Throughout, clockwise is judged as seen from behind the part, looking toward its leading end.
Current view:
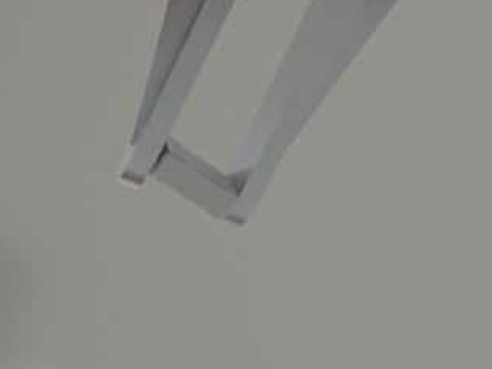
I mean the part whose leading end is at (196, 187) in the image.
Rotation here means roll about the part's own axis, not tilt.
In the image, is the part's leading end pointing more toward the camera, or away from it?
Toward
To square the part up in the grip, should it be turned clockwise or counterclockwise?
Clockwise
